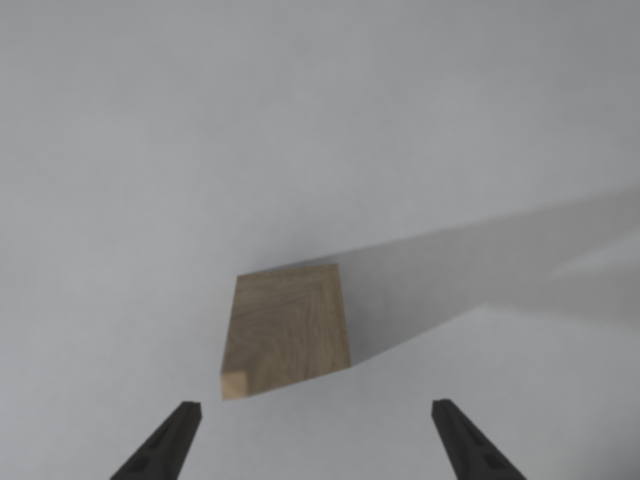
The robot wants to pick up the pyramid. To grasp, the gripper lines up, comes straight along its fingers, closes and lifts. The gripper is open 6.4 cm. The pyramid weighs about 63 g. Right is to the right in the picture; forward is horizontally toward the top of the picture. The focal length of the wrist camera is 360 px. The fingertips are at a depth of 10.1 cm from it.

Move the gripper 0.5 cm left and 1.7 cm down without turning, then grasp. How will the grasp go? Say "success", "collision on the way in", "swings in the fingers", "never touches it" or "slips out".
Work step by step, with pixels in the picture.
Open fingertips: (204, 394) and (400, 392)
Their height above the table: 5.0 cm
Way in: clear.
Between the pads: nothing. They close 0.1 cm to the side of it.
Answer: never touches it
